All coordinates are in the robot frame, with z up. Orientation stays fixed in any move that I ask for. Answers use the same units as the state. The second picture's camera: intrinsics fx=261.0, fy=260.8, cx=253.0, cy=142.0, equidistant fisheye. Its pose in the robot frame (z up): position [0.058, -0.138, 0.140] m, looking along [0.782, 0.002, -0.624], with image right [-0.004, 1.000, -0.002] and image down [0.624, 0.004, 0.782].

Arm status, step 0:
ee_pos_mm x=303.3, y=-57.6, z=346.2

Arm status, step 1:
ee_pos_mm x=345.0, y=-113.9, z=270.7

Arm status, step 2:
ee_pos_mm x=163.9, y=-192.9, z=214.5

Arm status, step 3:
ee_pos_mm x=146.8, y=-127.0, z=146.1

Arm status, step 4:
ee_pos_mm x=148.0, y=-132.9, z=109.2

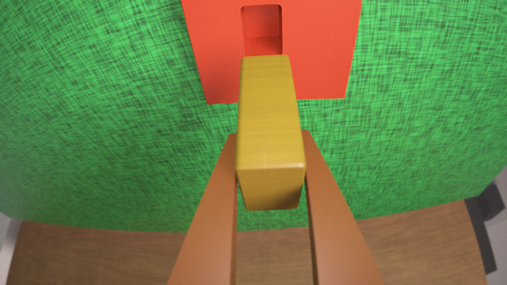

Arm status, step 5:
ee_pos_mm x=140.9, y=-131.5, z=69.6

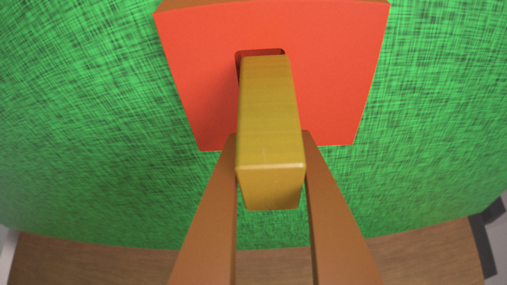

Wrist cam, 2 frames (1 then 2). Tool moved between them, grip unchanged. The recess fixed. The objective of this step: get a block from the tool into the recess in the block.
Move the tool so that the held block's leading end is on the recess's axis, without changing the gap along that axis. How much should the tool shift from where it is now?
x=-0.6, y=-2.4, z=0.0
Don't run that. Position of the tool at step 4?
x=148.0, y=-132.9, z=109.2
